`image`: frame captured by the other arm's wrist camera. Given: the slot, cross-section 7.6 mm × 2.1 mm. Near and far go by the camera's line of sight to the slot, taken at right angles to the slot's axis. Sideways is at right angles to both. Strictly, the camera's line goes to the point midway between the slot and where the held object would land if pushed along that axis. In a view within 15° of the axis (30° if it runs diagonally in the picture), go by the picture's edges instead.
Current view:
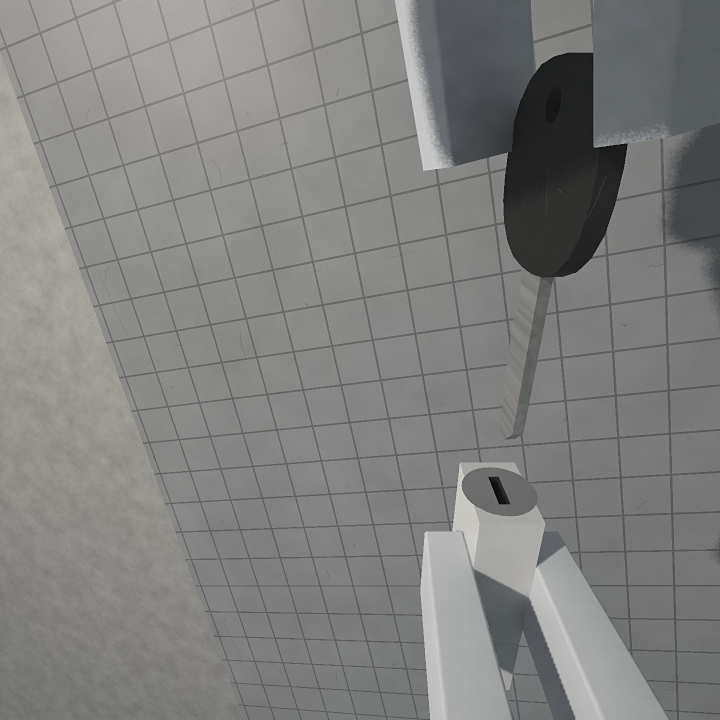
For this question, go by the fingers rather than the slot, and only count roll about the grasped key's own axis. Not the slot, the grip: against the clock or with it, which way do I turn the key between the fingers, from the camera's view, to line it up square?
against

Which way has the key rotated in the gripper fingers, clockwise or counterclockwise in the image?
Clockwise

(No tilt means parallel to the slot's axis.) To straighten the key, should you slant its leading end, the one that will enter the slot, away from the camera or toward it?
toward

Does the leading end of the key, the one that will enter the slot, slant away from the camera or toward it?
away

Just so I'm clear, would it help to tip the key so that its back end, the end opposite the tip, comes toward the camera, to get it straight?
No

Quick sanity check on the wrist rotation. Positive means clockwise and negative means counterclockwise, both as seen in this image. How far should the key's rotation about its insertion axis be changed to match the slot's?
4.2°

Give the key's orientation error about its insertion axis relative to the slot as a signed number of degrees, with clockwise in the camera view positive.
-4.2°
